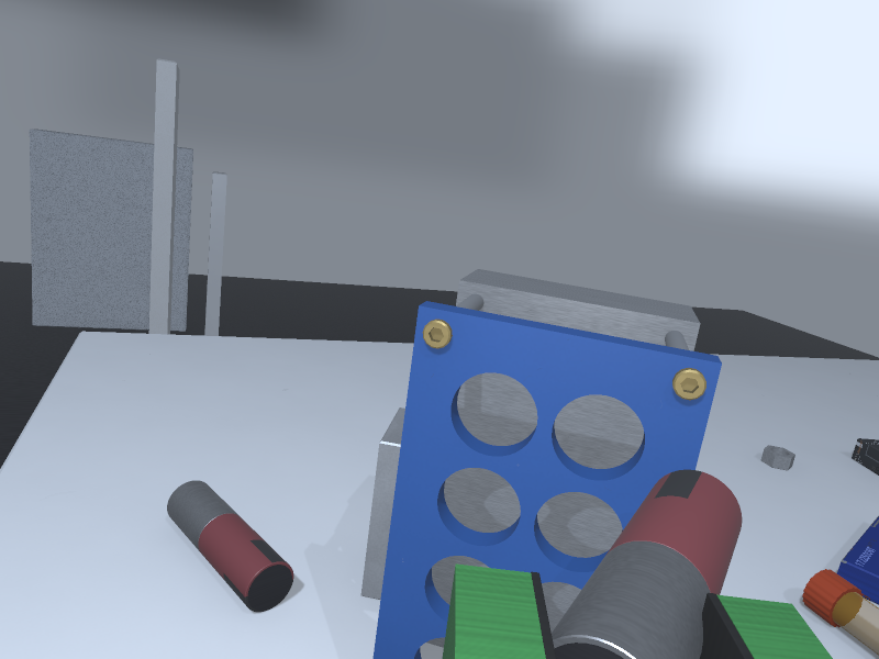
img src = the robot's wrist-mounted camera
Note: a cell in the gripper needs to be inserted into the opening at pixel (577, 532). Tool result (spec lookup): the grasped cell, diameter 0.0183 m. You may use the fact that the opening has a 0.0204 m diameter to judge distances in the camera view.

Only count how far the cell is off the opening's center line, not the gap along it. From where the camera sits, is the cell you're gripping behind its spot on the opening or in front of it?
In front

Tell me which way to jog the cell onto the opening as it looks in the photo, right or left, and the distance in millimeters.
Left, 25 millimeters

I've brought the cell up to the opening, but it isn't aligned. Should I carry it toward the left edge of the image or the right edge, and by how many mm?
The left edge, 25 mm

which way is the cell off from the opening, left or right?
right

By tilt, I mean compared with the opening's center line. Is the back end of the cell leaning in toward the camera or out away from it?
toward

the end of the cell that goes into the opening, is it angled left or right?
right

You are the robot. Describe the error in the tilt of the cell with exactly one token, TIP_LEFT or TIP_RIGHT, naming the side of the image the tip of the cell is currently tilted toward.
TIP_RIGHT

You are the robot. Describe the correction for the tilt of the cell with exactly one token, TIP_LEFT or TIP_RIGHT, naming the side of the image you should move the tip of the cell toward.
TIP_LEFT
